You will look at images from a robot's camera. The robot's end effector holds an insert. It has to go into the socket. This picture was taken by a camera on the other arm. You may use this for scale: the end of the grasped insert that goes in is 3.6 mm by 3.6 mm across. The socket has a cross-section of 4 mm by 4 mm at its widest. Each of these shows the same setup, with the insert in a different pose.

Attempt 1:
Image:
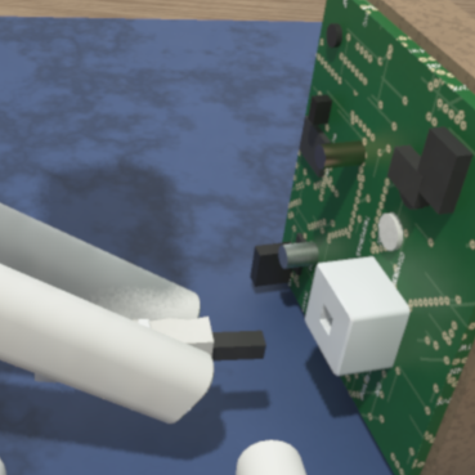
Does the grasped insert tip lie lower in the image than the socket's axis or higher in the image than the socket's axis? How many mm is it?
lower, 3 mm

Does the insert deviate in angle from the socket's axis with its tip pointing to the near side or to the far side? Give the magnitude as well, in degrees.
near side, 5.2°

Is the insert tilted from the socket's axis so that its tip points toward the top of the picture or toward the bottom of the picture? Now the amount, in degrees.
down, 5.8°

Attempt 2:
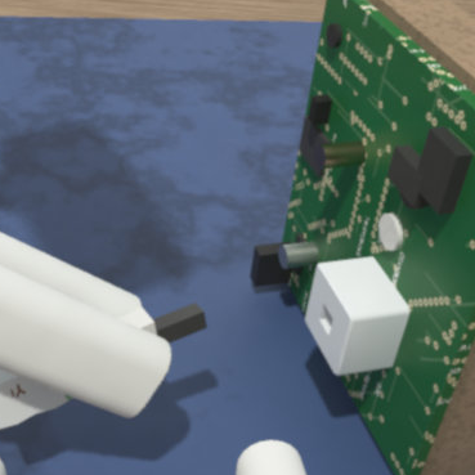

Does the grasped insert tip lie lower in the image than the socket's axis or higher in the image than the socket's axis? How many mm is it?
higher, 4 mm

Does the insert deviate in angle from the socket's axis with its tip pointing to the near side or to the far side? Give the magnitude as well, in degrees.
far side, 2.0°

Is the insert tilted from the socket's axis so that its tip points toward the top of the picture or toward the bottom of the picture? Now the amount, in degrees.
up, 13.6°

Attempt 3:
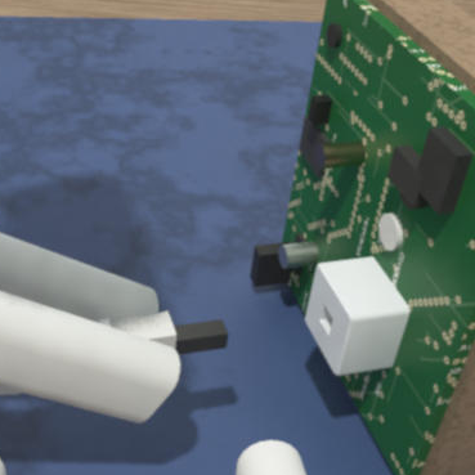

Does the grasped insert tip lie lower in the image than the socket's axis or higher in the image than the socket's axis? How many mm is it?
0 mm

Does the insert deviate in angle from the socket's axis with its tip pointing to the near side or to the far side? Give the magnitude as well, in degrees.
0.0°

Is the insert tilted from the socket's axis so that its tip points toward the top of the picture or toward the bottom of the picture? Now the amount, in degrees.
0.0°

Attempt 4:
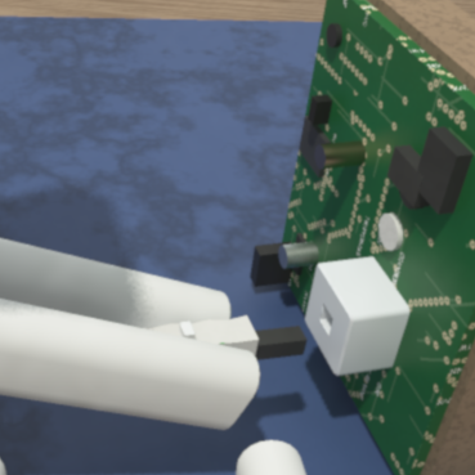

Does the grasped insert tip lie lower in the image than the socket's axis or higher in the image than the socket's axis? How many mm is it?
lower, 3 mm

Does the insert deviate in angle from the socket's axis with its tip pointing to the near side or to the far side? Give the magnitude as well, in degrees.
far side, 1.7°

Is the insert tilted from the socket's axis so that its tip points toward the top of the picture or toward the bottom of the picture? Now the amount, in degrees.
down, 1.4°

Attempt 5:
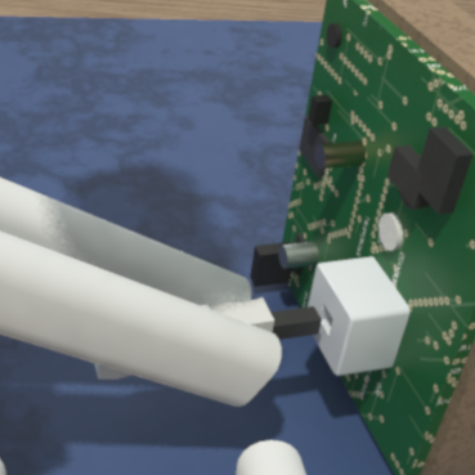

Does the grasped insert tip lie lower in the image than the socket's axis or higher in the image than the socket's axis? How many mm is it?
0 mm

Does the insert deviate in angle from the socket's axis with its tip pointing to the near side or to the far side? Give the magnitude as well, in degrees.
0.0°

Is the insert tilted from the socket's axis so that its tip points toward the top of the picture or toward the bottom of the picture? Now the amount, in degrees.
0.0°

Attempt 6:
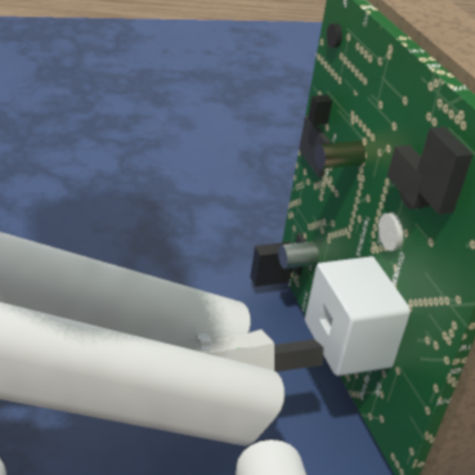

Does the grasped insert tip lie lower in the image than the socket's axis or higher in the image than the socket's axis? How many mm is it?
lower, 6 mm

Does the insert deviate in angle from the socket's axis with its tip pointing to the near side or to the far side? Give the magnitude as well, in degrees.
0.0°

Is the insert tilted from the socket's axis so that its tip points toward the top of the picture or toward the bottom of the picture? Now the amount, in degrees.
0.0°

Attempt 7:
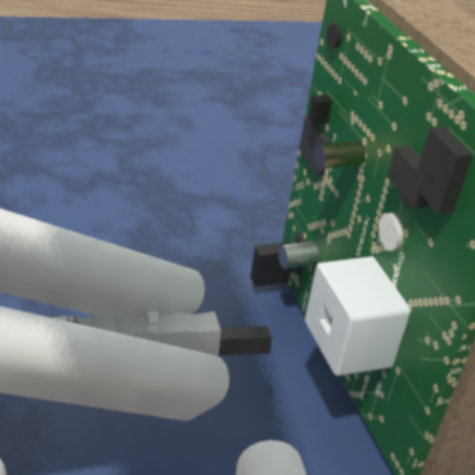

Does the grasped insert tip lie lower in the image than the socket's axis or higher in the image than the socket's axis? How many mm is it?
lower, 2 mm

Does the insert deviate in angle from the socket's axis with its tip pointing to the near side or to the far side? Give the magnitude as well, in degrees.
near side, 4.5°

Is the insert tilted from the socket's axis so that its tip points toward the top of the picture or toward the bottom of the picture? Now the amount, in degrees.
down, 6.0°
